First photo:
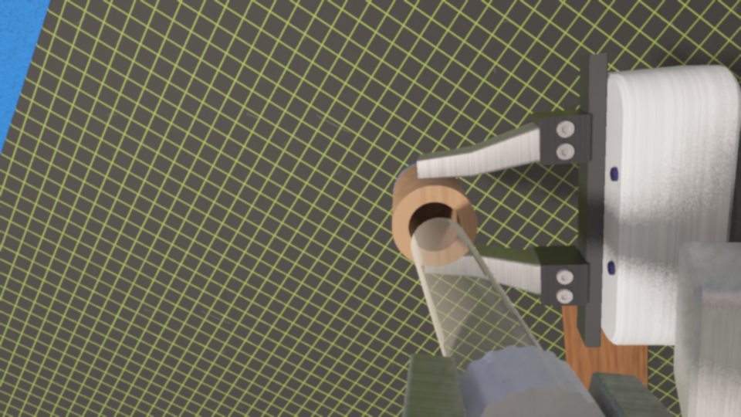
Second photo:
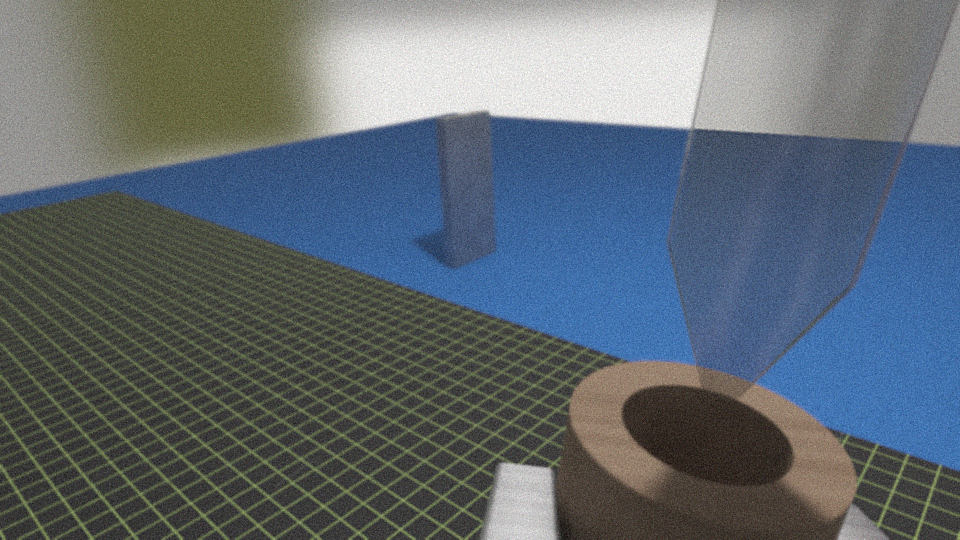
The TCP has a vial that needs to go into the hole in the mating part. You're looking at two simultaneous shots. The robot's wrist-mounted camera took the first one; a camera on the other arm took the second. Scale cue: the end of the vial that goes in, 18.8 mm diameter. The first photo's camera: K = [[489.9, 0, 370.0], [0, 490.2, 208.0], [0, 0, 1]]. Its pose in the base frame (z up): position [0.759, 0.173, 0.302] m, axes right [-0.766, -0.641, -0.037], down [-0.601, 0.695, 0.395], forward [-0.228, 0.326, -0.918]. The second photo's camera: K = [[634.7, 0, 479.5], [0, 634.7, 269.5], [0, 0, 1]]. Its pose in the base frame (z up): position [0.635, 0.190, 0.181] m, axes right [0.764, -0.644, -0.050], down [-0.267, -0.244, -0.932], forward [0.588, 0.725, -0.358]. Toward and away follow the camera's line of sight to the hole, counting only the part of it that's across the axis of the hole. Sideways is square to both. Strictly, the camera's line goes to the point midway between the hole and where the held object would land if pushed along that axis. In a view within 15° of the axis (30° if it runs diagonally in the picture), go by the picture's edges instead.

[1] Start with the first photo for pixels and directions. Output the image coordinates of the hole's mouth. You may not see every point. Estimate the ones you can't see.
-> [434, 227]
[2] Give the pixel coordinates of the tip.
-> [431, 228]
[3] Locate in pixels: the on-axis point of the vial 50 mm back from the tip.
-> [459, 288]
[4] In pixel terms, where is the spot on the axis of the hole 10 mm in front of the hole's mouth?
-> [436, 235]
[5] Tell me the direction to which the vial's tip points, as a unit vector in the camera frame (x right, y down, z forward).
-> [-0.03, -0.28, 0.96]
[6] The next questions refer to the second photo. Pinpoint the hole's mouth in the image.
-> [704, 429]
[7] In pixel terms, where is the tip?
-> [721, 386]
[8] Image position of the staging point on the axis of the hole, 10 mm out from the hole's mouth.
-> [724, 355]
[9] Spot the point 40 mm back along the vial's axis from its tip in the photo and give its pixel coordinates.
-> [823, 22]
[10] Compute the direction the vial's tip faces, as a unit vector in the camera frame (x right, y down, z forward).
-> [-0.06, 0.90, 0.44]
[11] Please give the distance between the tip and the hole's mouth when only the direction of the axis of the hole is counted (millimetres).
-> 5 mm
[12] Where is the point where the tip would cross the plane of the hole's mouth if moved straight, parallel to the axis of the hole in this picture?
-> [711, 423]
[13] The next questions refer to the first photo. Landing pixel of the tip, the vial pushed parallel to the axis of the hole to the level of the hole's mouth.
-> [430, 224]
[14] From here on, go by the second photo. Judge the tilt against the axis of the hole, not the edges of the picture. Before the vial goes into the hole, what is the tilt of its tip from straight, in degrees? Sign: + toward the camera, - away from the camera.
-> -5°
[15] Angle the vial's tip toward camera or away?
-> toward
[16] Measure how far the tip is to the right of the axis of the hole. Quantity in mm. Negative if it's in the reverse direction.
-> 1
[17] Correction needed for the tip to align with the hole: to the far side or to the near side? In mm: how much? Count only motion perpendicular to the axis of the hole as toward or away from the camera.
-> near side, 2 mm
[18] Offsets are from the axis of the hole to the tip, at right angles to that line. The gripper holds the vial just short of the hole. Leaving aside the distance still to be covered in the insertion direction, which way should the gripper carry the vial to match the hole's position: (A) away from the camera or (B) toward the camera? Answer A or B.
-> B
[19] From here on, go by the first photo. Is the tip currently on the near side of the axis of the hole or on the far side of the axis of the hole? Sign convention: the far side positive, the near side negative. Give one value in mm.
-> -1
